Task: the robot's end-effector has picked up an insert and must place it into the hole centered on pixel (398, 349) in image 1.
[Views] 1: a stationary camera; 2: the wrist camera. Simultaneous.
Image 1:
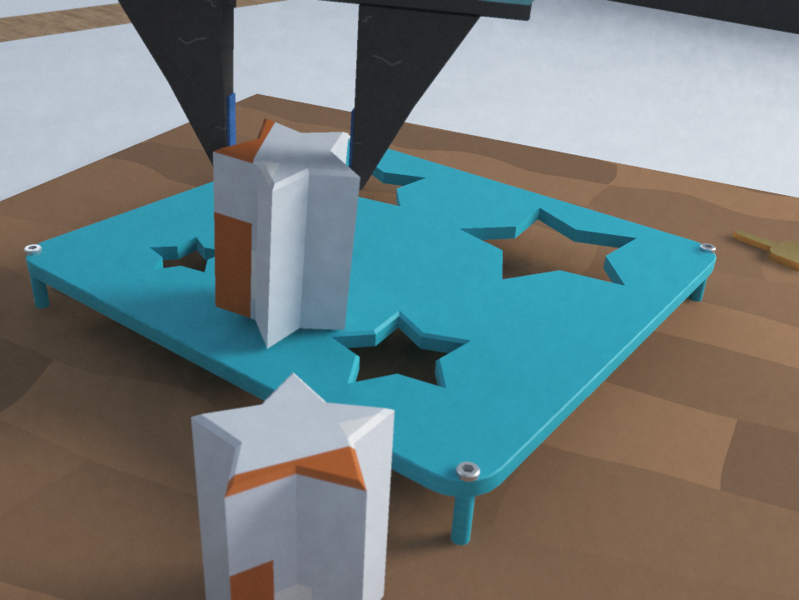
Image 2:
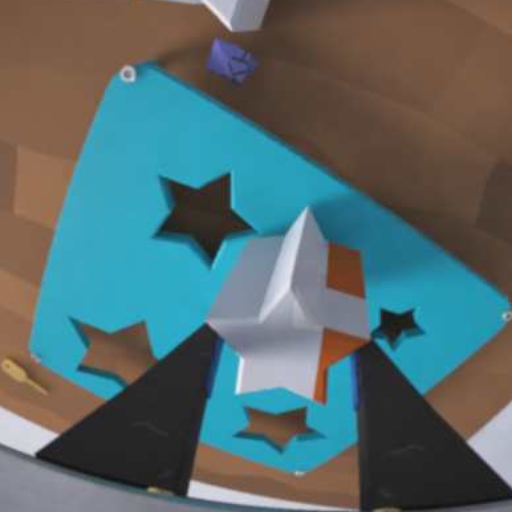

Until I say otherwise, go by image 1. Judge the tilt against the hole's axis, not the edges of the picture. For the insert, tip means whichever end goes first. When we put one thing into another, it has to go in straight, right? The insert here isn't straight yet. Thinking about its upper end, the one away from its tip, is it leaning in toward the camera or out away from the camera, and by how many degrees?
In toward the camera, 9 degrees.
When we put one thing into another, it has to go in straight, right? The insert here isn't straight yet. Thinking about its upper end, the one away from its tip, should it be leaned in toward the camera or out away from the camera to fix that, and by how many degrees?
Out away from the camera, 9 degrees.
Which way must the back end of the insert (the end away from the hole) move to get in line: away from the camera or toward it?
Away from the camera
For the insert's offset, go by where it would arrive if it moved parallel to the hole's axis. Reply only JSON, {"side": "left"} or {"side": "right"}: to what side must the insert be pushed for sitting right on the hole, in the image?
{"side": "right"}
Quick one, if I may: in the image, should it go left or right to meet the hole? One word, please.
right
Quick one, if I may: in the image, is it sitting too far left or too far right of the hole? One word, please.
left
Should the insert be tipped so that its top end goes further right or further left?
left
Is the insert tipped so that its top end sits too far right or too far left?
right
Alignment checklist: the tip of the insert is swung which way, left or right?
left
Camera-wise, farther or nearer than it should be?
Farther
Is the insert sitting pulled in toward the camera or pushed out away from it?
Pushed out away from the camera, 19.1 mm.
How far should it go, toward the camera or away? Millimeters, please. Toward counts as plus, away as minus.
+19.1 mm
